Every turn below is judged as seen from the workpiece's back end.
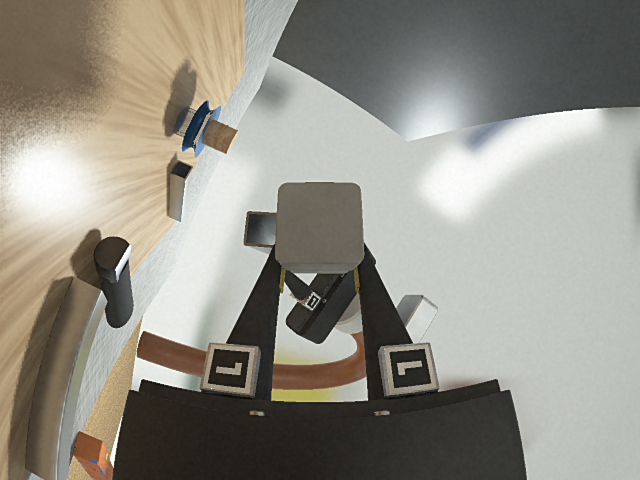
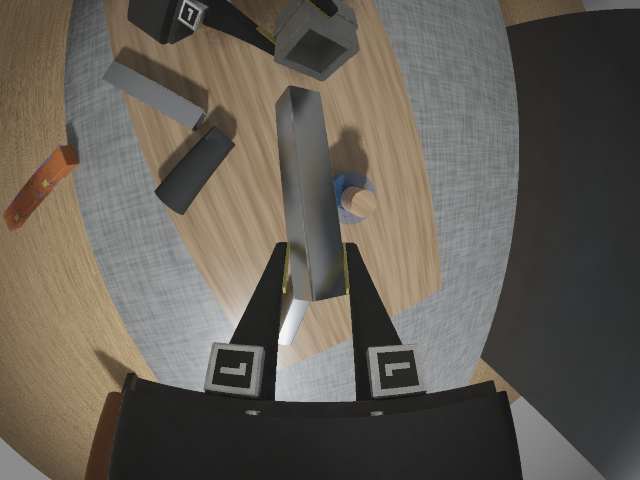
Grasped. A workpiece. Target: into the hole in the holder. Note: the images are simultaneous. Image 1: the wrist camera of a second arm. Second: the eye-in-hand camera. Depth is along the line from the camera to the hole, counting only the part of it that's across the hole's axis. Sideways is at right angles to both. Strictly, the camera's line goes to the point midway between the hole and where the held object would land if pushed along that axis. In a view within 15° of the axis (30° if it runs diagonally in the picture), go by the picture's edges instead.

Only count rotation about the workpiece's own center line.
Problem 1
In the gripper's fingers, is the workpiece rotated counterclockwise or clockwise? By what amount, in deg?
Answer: Clockwise, 31 degrees
